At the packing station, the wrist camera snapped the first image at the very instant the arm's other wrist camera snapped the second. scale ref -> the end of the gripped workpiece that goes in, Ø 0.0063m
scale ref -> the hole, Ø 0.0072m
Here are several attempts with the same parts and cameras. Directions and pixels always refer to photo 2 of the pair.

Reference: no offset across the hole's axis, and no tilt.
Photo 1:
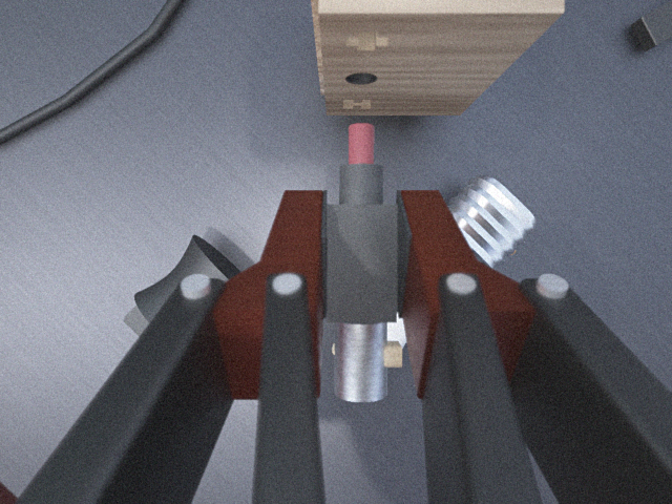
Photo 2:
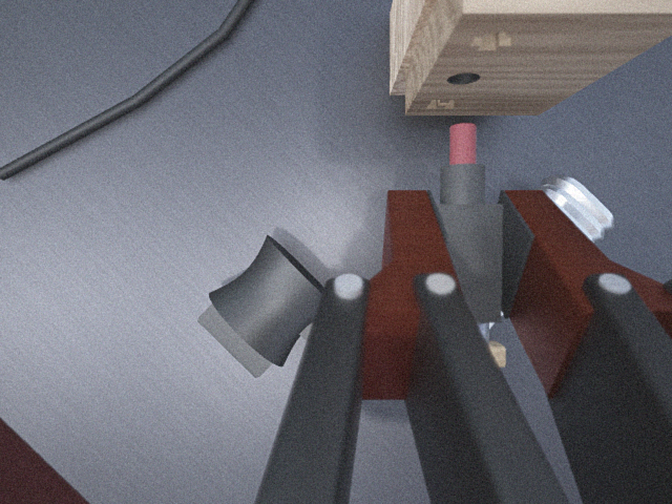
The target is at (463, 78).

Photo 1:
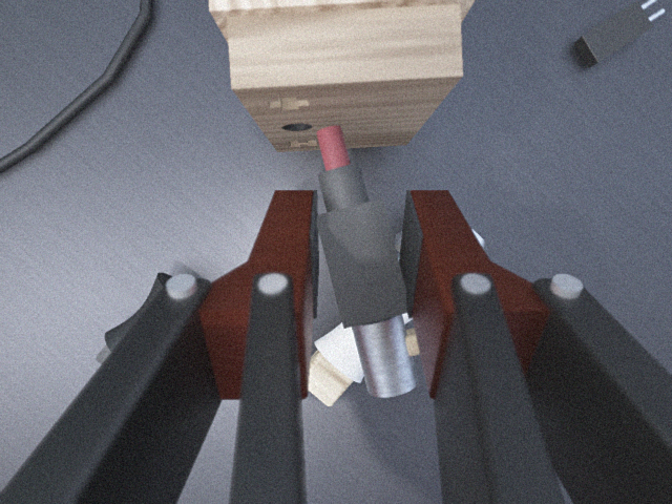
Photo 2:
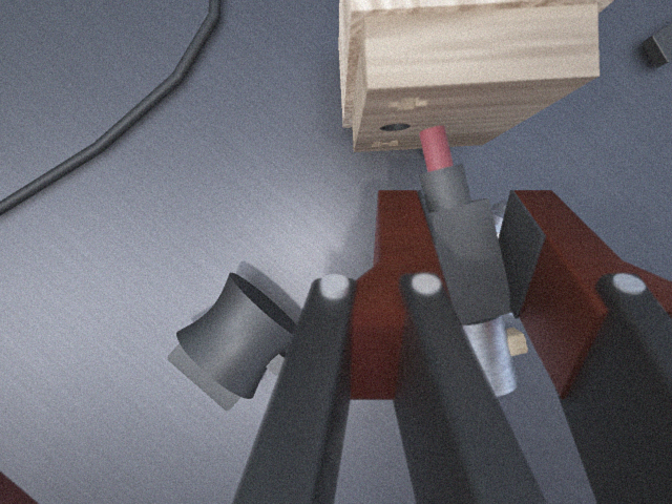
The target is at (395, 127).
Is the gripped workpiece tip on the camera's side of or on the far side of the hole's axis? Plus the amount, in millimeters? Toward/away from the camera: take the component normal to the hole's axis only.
3.9 mm to the camera's side
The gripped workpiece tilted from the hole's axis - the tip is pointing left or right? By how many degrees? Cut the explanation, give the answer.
10.5 degrees left
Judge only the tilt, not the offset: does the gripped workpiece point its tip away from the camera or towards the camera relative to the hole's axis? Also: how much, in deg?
4.4 degrees towards
